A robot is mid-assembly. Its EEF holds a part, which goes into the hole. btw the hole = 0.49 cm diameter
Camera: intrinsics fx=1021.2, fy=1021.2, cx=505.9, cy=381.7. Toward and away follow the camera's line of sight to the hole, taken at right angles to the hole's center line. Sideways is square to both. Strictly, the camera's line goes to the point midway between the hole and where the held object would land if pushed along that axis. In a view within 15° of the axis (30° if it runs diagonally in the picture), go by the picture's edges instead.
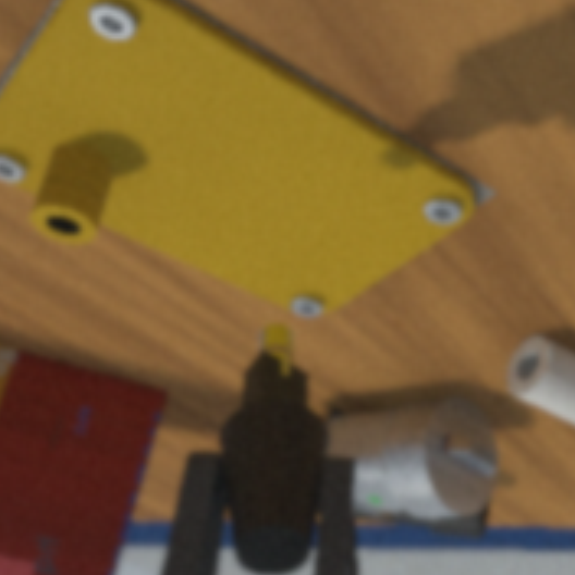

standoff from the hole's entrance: 15.1 mm
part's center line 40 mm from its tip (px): (273, 551)
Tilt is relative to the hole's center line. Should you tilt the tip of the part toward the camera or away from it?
toward
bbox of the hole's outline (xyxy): [45, 214, 81, 235]
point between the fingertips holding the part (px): (276, 463)
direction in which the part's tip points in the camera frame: [-0.16, -0.62, 0.77]
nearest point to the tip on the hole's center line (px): (35, 314)
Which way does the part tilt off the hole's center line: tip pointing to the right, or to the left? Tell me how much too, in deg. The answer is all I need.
left, 2.2°
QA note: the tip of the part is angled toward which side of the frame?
Left
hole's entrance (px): (63, 225)
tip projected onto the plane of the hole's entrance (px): (292, 247)
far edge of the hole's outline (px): (62, 234)
